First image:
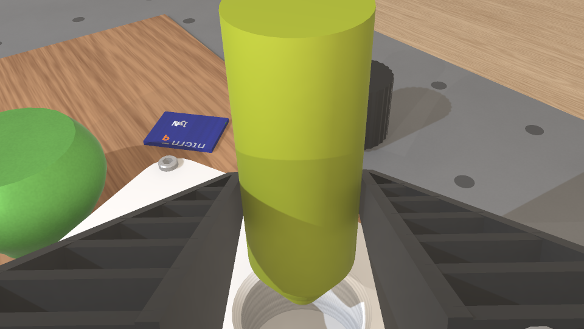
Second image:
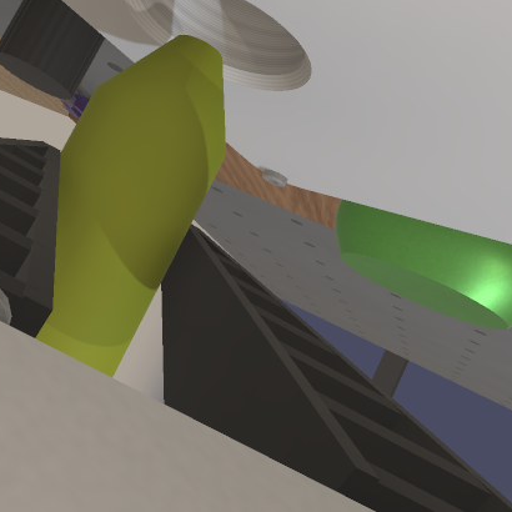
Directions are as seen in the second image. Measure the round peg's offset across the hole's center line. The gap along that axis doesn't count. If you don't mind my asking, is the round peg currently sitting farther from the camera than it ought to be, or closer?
farther

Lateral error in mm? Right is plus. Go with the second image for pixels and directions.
-1.1 mm
